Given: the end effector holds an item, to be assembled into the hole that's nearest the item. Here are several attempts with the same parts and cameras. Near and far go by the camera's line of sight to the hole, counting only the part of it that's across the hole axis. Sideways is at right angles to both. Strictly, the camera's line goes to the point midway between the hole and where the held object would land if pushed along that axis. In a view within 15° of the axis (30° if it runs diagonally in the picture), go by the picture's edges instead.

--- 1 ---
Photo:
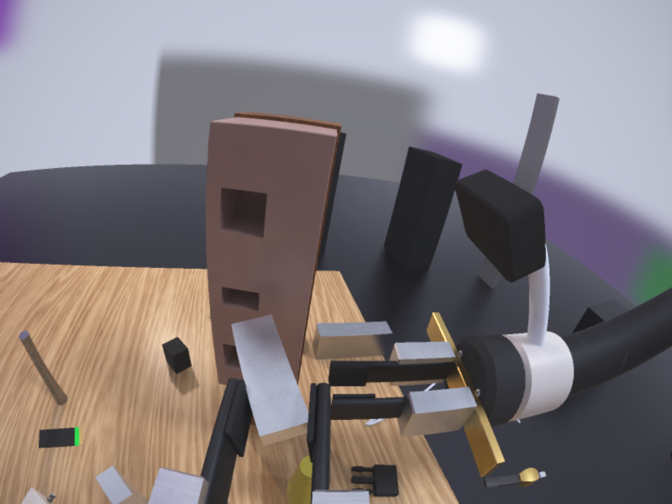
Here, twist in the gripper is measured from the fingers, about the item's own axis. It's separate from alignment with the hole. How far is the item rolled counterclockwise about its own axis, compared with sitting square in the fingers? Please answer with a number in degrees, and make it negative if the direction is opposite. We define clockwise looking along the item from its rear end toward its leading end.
-2

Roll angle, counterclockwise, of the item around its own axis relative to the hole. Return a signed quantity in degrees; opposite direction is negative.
10
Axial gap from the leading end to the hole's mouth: 15.9 mm

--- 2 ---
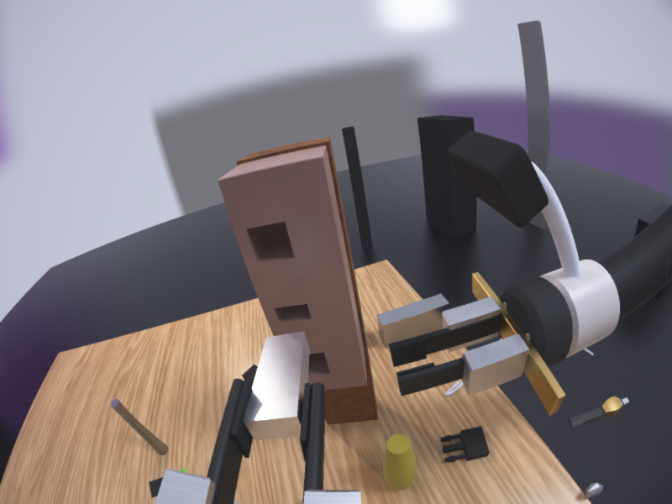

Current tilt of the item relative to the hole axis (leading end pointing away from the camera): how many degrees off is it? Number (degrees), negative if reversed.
11

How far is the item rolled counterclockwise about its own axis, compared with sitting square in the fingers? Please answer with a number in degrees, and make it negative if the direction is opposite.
11

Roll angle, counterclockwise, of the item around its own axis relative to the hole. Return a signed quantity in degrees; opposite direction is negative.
1

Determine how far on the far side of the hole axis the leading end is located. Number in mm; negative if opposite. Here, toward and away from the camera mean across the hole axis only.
-6.5
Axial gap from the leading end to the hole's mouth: 31.4 mm

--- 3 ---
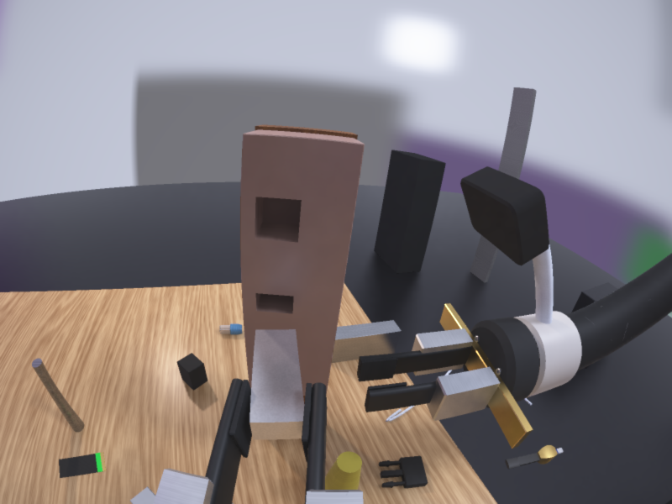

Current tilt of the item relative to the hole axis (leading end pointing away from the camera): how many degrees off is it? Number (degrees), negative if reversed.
5

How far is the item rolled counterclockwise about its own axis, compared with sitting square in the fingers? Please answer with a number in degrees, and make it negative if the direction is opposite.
-4

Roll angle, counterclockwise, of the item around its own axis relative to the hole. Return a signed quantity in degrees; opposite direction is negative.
2

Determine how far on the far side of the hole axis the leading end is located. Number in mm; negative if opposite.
7.4
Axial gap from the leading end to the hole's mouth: 19.1 mm

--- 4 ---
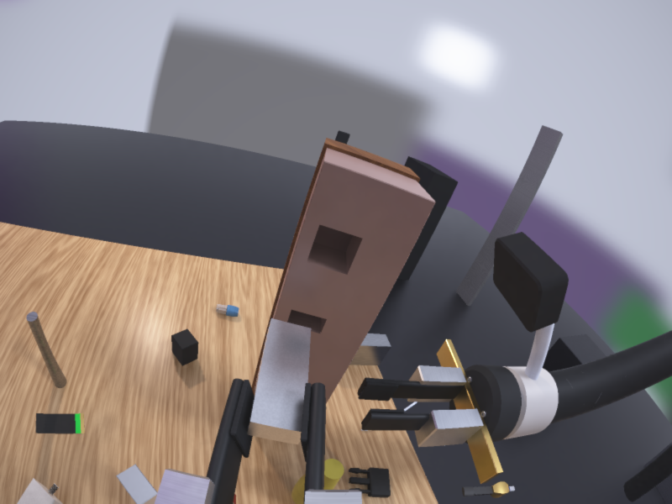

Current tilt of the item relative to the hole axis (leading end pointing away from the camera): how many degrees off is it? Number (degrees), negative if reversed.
0

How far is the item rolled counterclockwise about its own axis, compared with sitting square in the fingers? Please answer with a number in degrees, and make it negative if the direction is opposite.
-19

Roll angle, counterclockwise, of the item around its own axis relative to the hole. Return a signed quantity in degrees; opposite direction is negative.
0

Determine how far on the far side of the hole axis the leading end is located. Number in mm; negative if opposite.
-8.5
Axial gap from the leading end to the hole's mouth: 18.5 mm

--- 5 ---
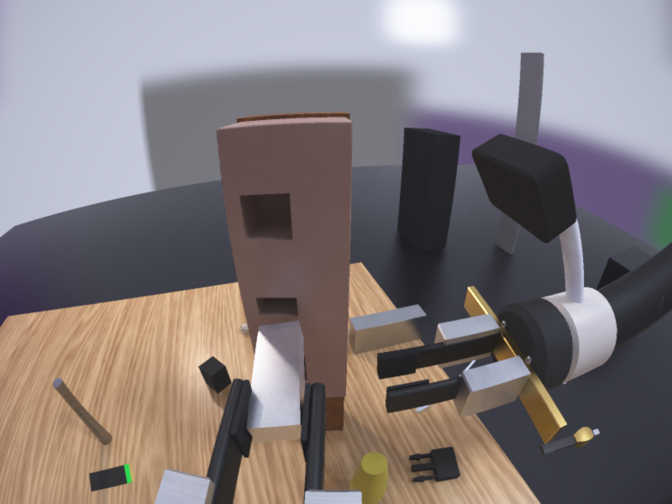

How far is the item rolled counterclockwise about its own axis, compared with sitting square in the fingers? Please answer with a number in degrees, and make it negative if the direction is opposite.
8

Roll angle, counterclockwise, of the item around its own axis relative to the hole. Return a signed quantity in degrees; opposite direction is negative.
8

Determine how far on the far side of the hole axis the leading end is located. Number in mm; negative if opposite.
7.7
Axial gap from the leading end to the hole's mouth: 8.7 mm

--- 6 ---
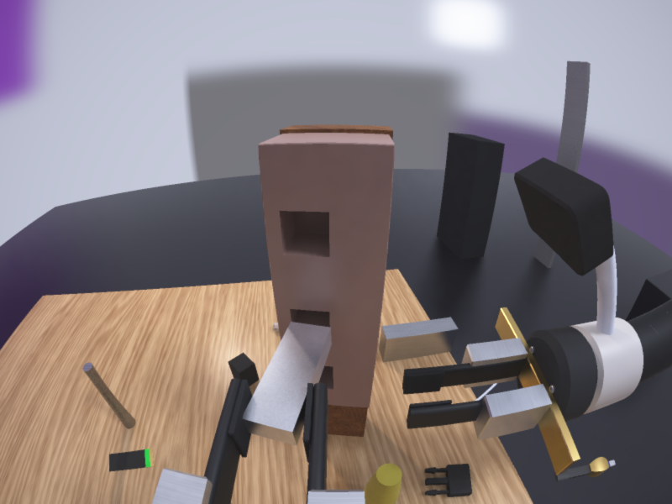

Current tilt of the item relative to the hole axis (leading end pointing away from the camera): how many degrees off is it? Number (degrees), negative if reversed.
-2

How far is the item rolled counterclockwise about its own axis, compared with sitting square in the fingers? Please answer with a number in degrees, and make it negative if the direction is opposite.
2

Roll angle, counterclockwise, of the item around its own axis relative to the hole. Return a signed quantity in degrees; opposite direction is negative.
2
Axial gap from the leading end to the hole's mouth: 9.7 mm

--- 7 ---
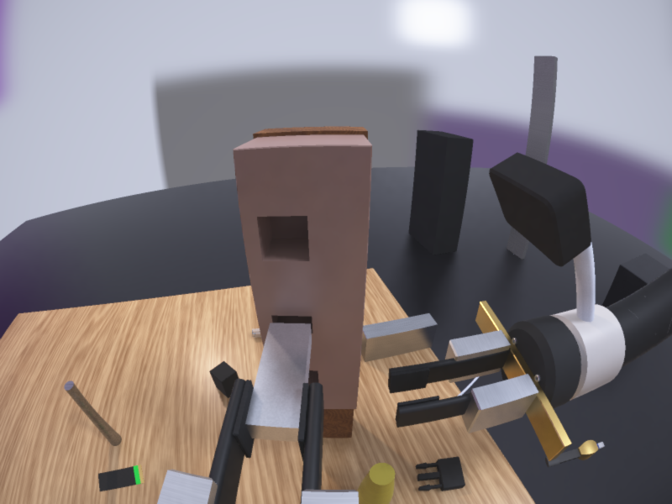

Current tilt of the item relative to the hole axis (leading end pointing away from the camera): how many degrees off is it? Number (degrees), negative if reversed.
0

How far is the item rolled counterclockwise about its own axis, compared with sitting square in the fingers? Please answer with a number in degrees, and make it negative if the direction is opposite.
0

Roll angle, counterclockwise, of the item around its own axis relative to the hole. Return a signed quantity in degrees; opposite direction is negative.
0

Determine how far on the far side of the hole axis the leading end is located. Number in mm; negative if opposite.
0.0
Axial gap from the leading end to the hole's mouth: 5.3 mm

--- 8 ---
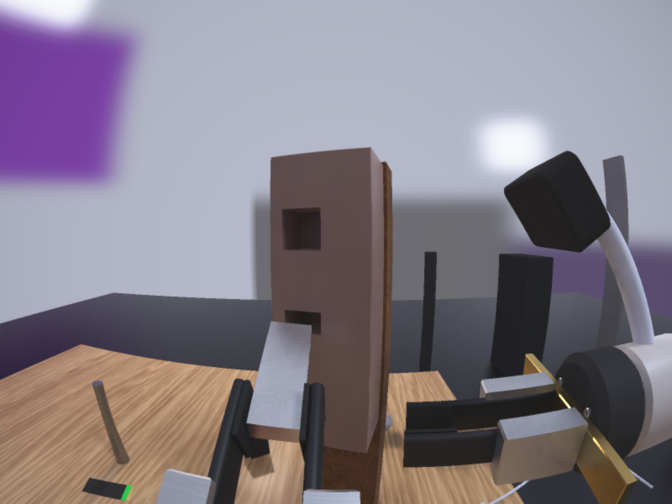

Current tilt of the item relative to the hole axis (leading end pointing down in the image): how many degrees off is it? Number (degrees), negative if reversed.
-25

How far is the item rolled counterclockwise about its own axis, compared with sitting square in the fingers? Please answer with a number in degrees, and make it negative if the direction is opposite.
-6

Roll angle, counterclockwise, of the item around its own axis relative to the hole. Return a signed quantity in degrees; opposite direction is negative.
-10

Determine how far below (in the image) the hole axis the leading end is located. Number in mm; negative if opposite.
2.6
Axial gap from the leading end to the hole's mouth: 9.4 mm
